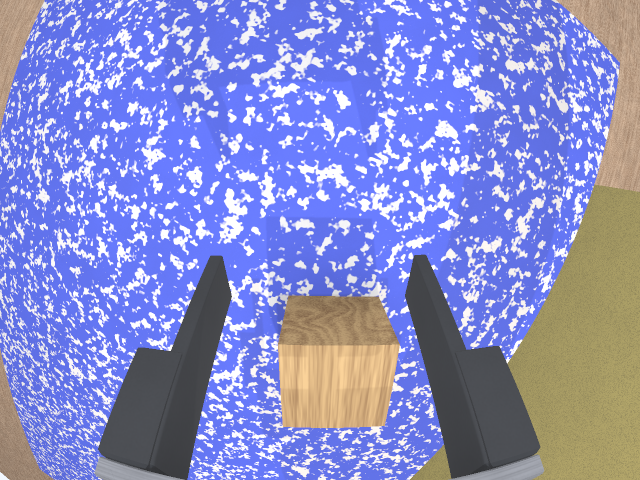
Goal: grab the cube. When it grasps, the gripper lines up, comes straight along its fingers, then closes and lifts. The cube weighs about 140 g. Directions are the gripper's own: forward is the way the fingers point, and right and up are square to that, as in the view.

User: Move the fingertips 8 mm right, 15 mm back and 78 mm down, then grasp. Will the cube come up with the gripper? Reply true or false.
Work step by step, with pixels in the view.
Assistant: Open fingertips: (264, 395) and (399, 392)
Their height above the table: 58 mm
Way in: clear.
The fingers overlap it by 8 mm from their tips.
Width at the pads: 61 mm
Once gripped, the pads press on it head-on.
Weight: about 140 g
Center of mass: (334, 359)
The pads can hold that.
Answer: true

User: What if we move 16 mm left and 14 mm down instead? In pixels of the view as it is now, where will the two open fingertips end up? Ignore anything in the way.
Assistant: (201, 297) and (368, 299)

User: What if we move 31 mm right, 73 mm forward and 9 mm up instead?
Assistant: (303, 186) and (428, 187)

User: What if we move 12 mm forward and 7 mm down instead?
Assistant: (236, 270) and (400, 269)

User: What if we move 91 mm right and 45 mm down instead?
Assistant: (416, 338) and (530, 324)

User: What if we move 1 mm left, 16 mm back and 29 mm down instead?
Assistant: (230, 345) and (401, 345)

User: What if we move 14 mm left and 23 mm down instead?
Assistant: (209, 311) and (371, 312)

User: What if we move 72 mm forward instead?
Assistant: (254, 200) and (379, 200)
